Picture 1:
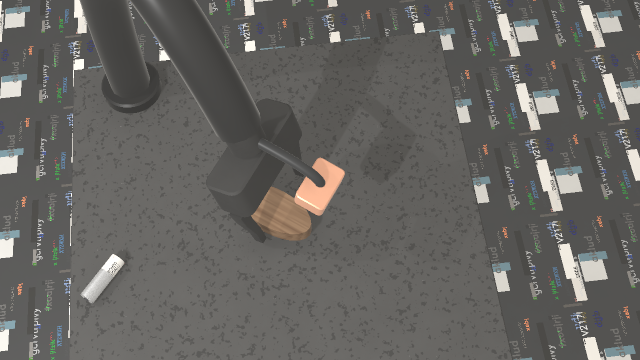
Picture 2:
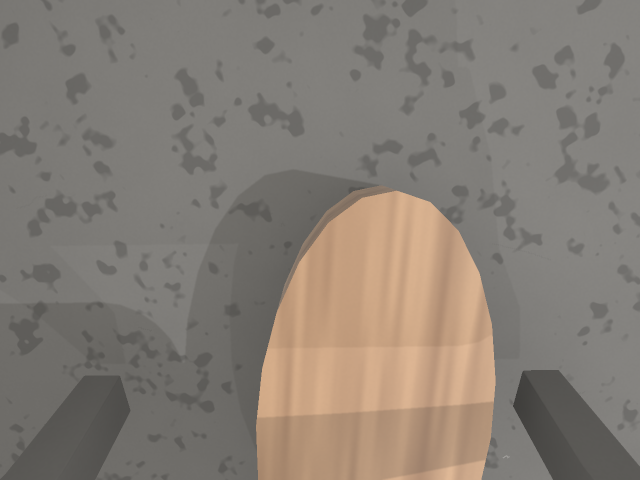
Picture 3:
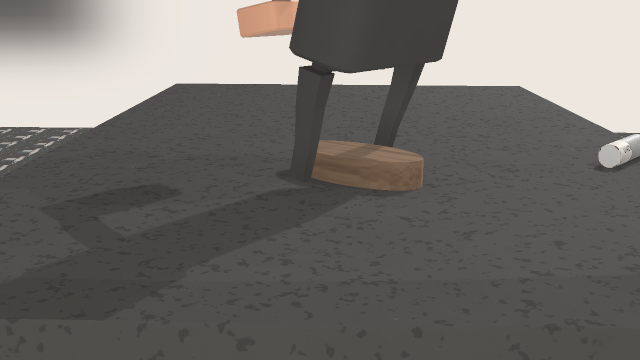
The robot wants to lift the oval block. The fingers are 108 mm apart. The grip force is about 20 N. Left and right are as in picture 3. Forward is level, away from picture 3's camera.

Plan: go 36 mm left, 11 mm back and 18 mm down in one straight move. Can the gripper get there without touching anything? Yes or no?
No
